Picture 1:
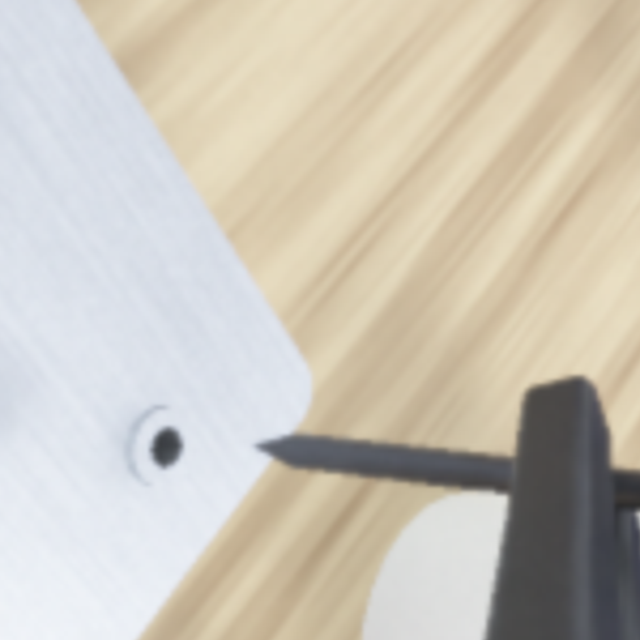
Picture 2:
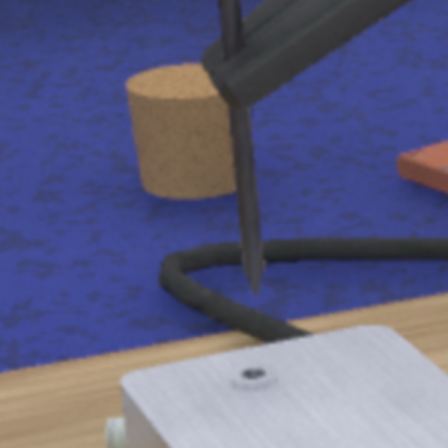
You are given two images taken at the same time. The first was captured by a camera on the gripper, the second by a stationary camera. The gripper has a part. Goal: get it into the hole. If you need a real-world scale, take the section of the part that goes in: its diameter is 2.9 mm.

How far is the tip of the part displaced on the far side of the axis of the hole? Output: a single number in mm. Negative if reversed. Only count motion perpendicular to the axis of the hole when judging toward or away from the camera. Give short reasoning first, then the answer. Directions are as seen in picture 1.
Picture 1: tip at (256, 445), hole at (166, 447)
Picture 2: tip at (256, 296), hole at (253, 373)
Let g be the gap along the axis, d the offset away from picture 1's camera, and s the offset downward in picture 1
s ≈ -1.6 mm
In picture 1 it looks 6.8 mm out along the axis: 0.68 g + 0.74 d + 0.01 s = 6.8
In picture 2 it looks 1.0 mm across the axis (right is positive): -0.8 d + 0.59 s = 1.0
Solving: g = 12.7 mm, d = -2.4 mm
So: -2.4
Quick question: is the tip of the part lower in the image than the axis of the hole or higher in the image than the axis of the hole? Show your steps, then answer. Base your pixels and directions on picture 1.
Tip at (256, 445), hole at (166, 447)
Gap along the axis ≈ 12.8 mm
Pushed straight in, it lands at (149, 425)
Its miss has a component of 18.4 px up in the image
Scale that way ≈ 11.74 px/mm
Offset = 18.4 / 11.74 = 1.6 mm
So: Higher
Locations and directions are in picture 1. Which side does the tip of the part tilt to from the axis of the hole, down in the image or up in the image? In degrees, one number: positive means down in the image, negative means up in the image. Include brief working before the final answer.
Tip at (256, 445)
30 mm back along its center line: (566, 482)
If it were straight, that would be at (561, 504)
The difference has a component of 22.3 px up in the image
At about 14.25 px/mm, that's 22.3 / 14.25 = 1.6 mm
Its rear end leans asin(1.6 / 30) = 3° that way, so its tip points down in the image
So: 3
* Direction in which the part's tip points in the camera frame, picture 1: [-0.84, -0.07, 0.54]
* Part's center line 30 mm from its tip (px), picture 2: (236, 83)
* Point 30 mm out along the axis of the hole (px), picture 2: (241, 169)
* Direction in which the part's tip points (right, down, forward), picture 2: [0.08, 0.86, 0.50]
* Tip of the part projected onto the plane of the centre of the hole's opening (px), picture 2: (260, 381)
